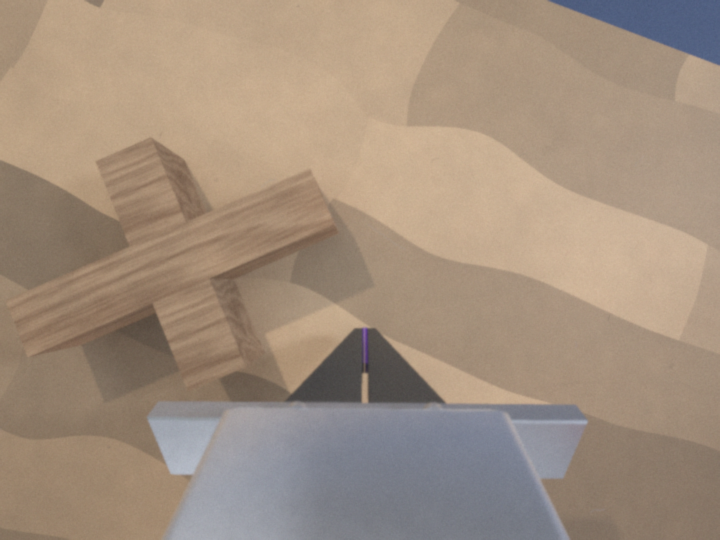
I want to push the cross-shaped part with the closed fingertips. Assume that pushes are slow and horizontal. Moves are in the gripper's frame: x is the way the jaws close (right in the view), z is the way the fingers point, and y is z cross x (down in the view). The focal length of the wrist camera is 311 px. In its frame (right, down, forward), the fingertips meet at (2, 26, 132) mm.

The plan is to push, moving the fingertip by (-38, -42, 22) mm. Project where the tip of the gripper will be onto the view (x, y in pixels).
(277, 220)

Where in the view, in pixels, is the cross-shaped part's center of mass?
(186, 264)

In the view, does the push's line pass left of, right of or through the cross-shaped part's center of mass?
Right of it

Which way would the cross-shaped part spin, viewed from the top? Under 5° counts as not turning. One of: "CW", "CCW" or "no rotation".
CCW

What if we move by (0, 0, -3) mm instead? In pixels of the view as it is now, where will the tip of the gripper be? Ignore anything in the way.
(364, 336)
